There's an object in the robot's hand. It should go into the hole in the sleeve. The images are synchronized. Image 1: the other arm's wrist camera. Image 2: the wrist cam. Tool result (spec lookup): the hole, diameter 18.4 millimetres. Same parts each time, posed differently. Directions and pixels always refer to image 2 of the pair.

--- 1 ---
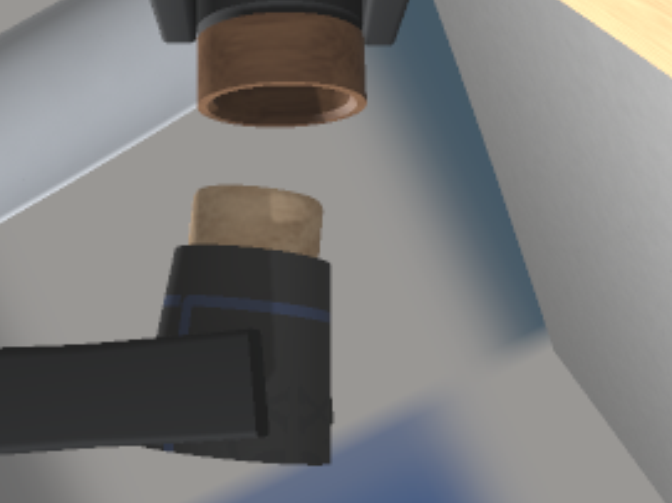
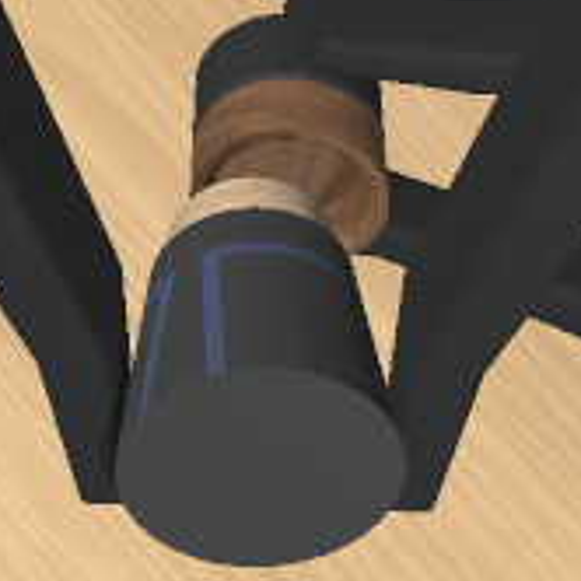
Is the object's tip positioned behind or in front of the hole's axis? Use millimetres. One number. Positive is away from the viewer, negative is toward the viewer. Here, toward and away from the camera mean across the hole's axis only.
-5.1
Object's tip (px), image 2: (250, 240)
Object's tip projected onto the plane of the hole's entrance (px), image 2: (250, 171)

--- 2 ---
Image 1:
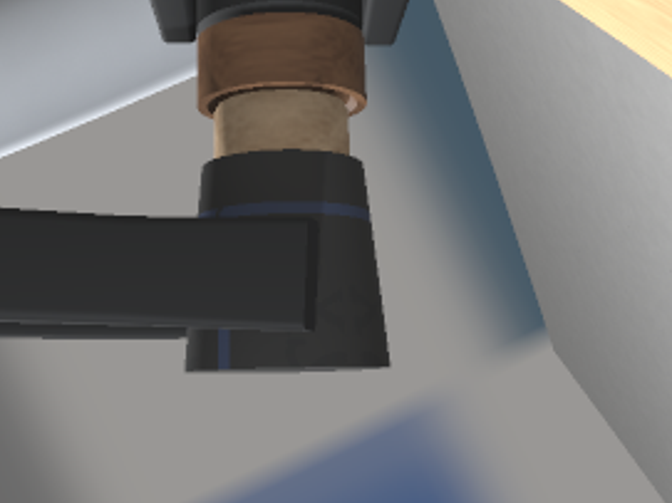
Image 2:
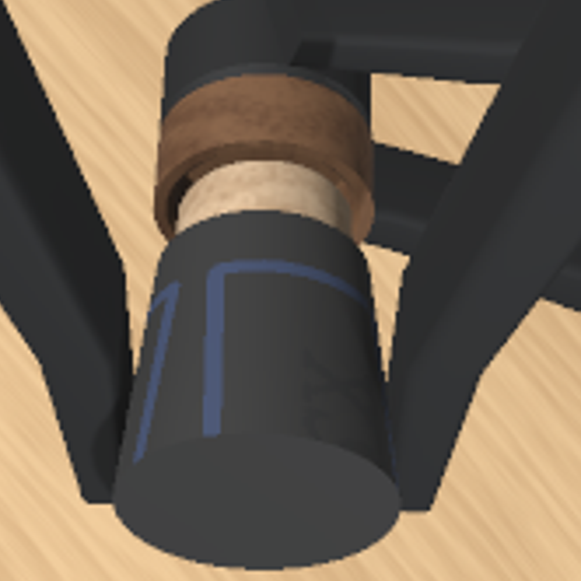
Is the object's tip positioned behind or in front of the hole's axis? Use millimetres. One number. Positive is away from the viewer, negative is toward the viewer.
-0.1
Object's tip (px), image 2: (265, 213)
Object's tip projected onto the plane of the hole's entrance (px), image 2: (265, 212)

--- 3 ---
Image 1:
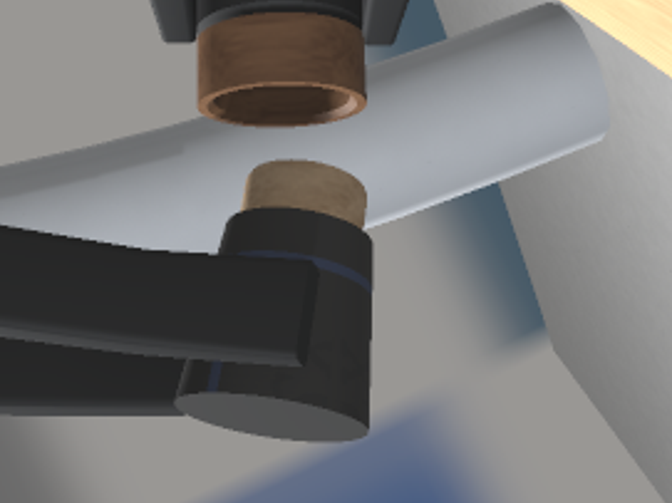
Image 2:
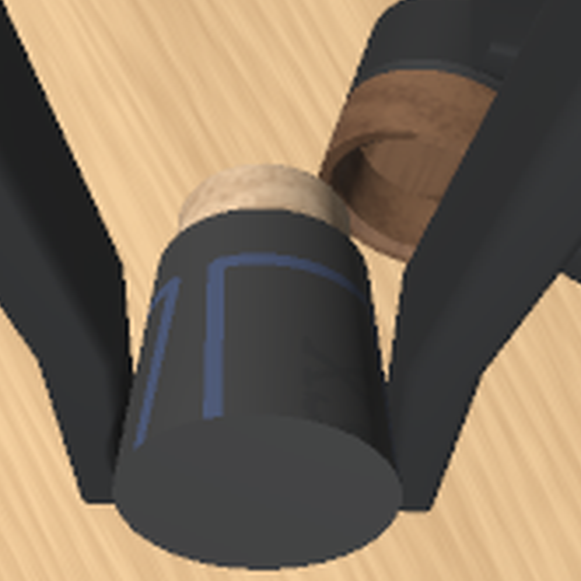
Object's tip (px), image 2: (264, 220)
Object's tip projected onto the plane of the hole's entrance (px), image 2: (285, 164)

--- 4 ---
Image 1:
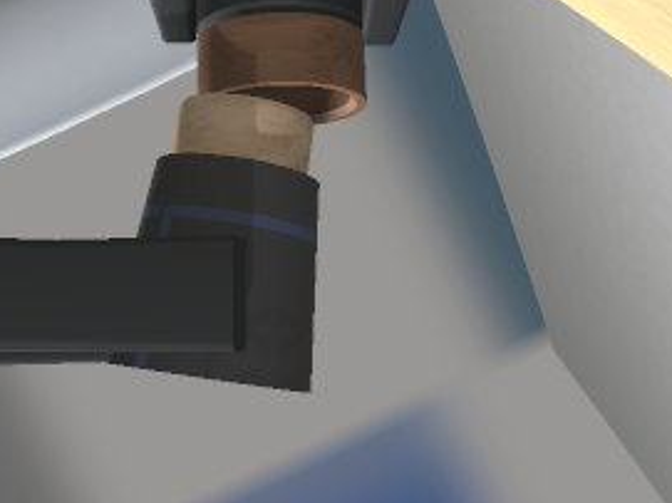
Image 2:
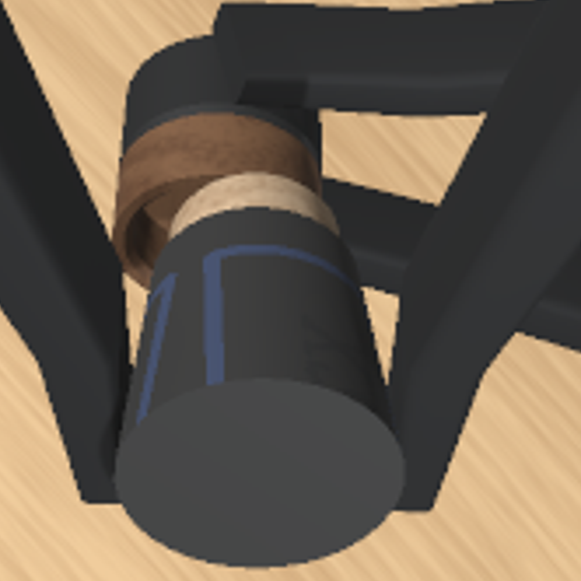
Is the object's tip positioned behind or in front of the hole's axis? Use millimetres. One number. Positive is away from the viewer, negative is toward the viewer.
-3.7
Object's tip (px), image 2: (254, 235)
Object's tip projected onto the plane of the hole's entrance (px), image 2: (254, 224)

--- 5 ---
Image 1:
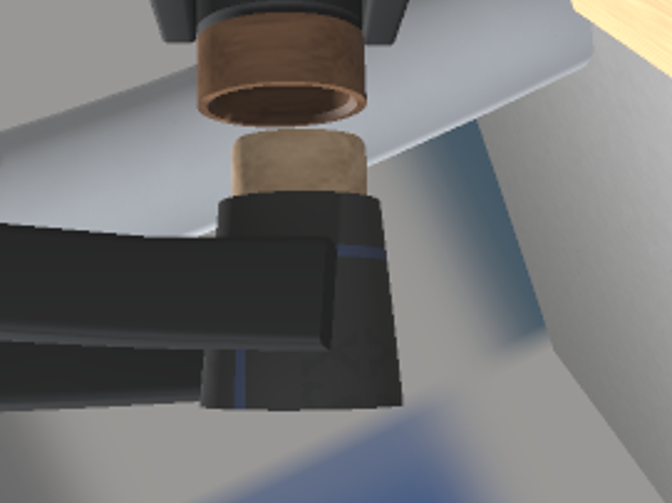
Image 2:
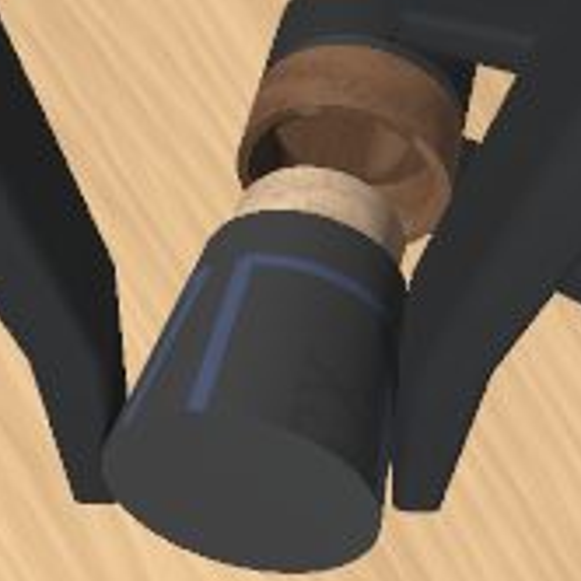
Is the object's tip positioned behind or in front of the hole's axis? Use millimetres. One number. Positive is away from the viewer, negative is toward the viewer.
2.0
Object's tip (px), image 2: (322, 224)
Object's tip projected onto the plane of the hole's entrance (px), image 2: (331, 191)
